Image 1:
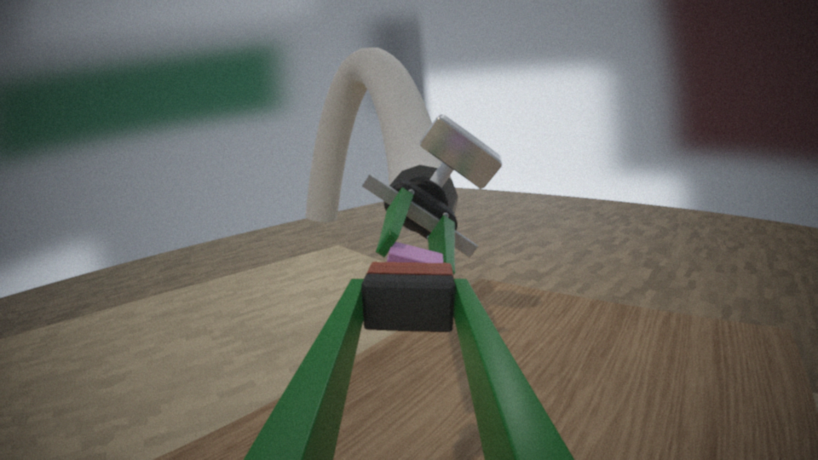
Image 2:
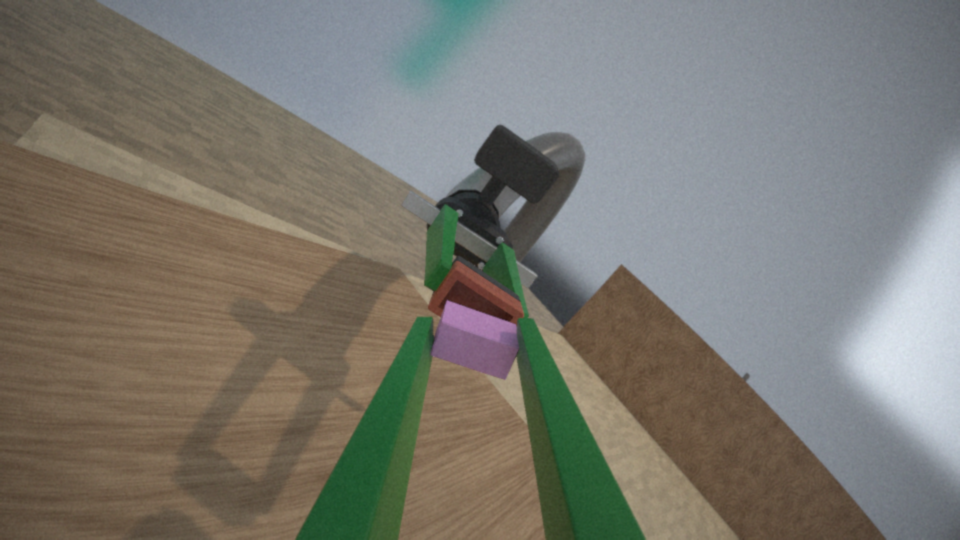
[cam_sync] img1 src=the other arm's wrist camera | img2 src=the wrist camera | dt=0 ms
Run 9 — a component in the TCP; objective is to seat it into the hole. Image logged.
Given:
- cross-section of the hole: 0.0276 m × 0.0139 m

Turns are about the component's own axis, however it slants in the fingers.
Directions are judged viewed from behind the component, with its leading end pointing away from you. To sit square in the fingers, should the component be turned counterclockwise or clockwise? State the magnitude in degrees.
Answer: 19° counterclockwise
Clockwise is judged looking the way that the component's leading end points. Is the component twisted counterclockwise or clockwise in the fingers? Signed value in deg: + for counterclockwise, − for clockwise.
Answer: -19
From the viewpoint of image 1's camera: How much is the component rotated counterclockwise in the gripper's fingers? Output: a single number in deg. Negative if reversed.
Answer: +19
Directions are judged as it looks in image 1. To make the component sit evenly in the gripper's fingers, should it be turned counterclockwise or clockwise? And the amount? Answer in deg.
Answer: 19° clockwise
